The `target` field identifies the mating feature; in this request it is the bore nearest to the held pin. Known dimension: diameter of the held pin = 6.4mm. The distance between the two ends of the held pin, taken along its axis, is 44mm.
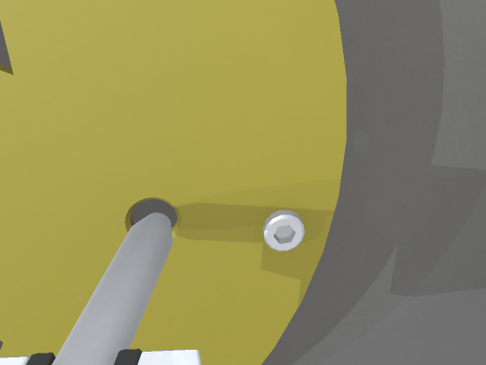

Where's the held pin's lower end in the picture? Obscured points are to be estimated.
(157, 224)
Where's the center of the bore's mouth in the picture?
(153, 221)
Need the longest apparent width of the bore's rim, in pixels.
48
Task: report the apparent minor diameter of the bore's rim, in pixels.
41
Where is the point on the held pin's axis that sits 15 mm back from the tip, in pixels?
(123, 294)
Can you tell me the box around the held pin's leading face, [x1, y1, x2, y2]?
[144, 212, 171, 235]
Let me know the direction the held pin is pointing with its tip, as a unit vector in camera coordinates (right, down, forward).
[-0.04, -0.29, 0.96]
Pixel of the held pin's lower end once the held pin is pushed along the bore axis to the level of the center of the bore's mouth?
(158, 219)
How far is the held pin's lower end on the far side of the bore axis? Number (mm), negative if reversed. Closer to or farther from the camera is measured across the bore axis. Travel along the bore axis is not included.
-1
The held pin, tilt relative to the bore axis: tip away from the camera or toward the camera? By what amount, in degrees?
5 deg toward
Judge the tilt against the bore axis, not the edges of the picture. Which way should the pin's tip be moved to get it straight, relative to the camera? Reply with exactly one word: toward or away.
away
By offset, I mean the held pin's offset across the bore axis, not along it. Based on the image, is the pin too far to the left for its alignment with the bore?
No
